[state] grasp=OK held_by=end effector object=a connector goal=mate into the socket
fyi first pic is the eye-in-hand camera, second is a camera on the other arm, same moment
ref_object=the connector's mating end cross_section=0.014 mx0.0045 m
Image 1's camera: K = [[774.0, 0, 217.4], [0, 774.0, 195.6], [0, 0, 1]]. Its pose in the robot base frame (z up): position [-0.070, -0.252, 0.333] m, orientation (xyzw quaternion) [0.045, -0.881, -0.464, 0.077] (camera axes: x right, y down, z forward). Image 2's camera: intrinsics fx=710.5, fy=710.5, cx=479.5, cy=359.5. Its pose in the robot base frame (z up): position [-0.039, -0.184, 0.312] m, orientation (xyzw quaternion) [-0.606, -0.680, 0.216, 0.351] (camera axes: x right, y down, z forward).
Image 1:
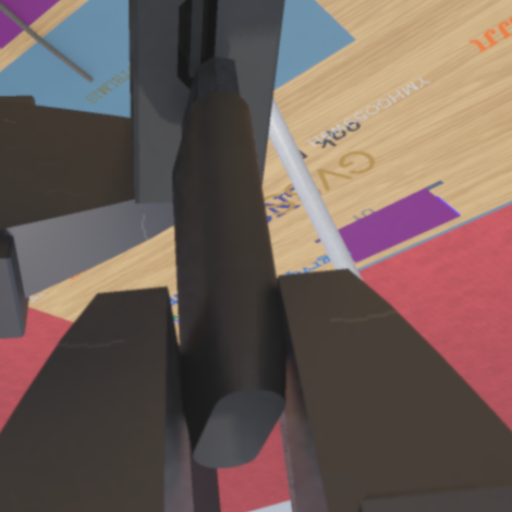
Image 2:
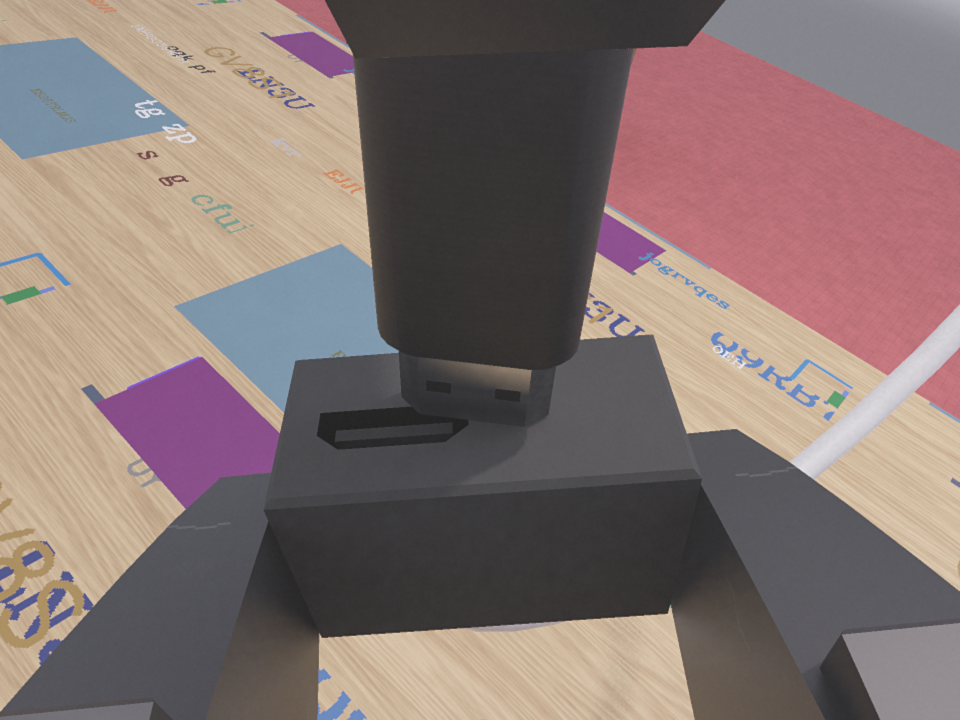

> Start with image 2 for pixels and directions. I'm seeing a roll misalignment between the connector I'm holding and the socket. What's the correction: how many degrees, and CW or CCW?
10° CCW
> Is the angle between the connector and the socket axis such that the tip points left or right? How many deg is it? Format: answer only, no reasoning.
5 degrees left
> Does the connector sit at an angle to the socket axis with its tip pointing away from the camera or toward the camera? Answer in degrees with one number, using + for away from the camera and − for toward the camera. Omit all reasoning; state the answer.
3
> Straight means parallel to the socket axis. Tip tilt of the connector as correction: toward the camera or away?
As correction, the tip should be tilted 3° toward the camera.
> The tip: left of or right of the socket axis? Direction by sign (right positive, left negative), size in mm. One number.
8
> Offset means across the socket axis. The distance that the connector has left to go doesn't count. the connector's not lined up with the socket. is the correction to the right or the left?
to the left
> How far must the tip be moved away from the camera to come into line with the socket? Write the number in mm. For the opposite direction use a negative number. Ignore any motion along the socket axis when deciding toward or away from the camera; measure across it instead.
0
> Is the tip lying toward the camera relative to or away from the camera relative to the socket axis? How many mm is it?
0 mm
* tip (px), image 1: (204, 98)
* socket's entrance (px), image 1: (196, 42)
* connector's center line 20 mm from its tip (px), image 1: (215, 206)
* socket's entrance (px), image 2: (392, 426)
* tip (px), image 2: (475, 404)
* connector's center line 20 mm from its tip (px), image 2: (482, 227)
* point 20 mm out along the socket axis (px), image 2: (354, 249)
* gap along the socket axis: 1 mm
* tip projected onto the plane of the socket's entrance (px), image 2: (475, 409)
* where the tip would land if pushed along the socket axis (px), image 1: (204, 95)
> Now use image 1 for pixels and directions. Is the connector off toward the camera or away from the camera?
away from the camera
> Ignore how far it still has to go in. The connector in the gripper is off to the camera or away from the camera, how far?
Away from the camera, 8 mm.
